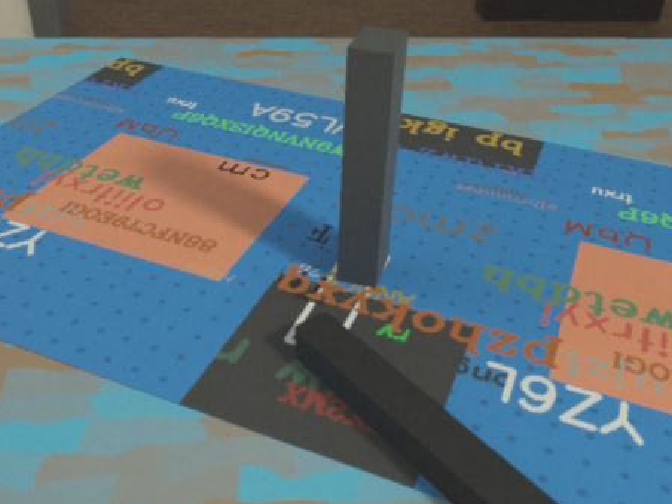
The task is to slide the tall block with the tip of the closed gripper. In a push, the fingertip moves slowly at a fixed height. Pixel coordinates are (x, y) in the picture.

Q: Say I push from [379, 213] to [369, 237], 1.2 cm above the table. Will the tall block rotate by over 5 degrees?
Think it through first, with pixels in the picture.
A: In the picture, it goes mostly down.
The center of mass is at [370, 165]. Projected to the push's height, it's at [364, 249].
The push's line passes through the center of mass.
Pushing down, through the center of mass, slides it with almost no turn.
Answer: No.
